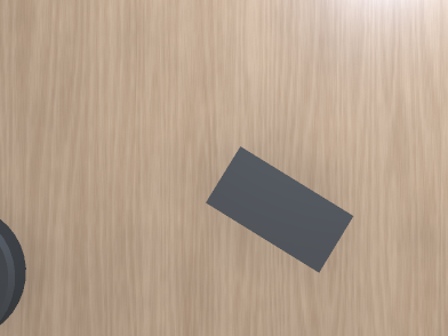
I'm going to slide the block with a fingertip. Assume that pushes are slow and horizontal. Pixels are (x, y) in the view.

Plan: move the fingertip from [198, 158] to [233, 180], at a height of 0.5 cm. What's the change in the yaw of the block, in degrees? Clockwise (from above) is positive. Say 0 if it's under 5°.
0
